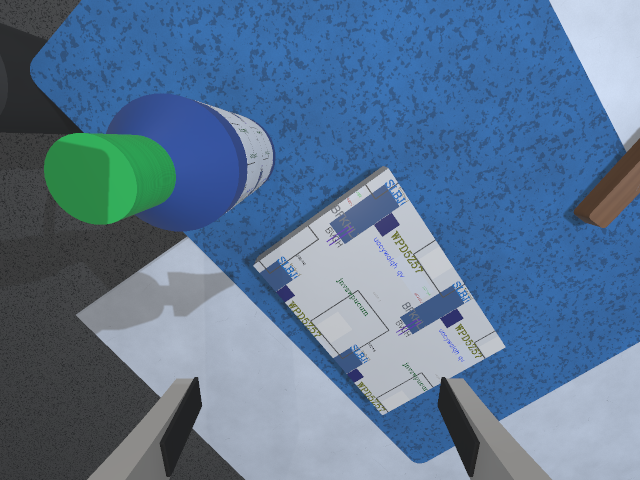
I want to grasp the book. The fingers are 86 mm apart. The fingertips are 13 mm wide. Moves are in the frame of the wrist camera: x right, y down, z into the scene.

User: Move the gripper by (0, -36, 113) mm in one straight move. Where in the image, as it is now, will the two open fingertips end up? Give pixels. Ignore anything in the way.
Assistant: (260, 266) and (379, 266)

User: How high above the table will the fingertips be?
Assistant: 71 mm

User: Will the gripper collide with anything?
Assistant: No.

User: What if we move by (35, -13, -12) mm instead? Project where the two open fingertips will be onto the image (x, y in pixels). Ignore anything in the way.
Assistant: (296, 370) and (563, 370)

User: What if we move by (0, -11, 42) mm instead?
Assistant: (233, 327) and (406, 327)
